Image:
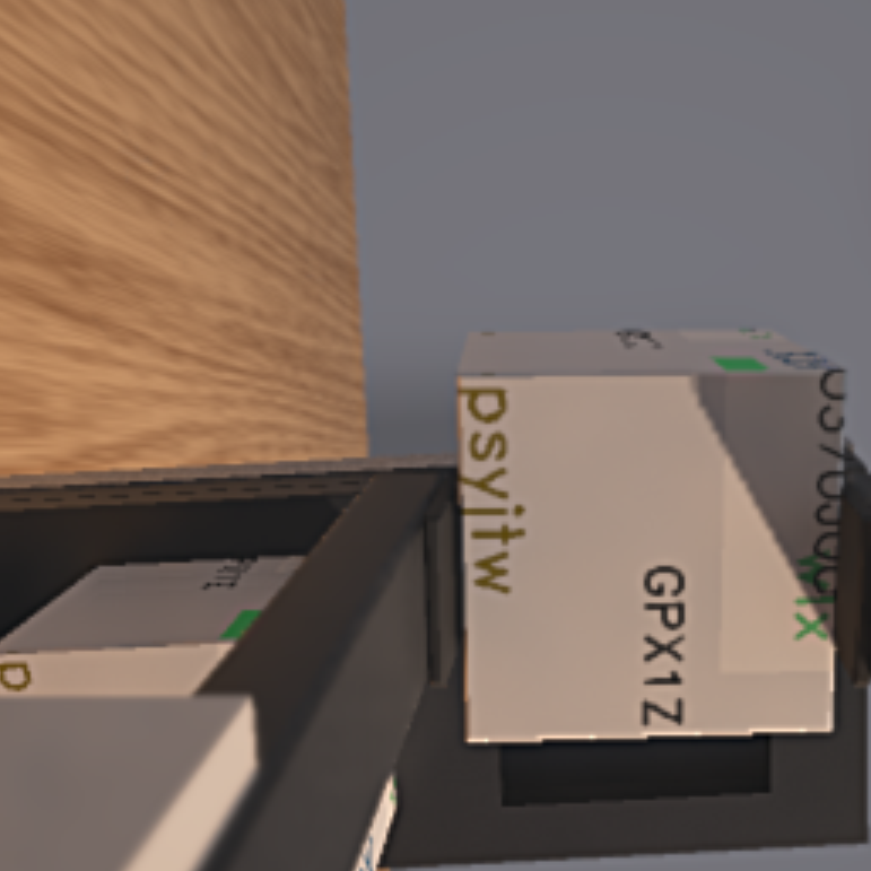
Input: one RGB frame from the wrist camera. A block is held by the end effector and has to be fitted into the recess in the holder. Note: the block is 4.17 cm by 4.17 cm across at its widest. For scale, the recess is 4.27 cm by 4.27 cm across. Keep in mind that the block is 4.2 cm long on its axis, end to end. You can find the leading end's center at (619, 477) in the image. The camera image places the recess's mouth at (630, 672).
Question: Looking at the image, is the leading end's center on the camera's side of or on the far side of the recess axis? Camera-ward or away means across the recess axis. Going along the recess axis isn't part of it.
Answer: camera's side
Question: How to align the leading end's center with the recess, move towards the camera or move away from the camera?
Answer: away
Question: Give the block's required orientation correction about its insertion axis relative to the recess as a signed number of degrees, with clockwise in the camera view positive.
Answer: -3°
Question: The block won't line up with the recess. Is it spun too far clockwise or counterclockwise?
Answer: It's spun 3° too far clockwise.
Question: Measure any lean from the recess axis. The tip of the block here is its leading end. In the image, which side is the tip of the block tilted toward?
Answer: Left
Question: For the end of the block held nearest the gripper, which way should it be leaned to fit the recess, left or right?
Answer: left
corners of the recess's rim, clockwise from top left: (482, 546), (765, 532), (771, 792), (501, 807)
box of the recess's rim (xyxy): [482, 532, 771, 807]
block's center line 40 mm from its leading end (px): (650, 556)
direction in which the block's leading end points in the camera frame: [-0.08, -0.21, 0.97]
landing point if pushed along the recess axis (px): (618, 464)
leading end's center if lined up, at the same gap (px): (632, 694)
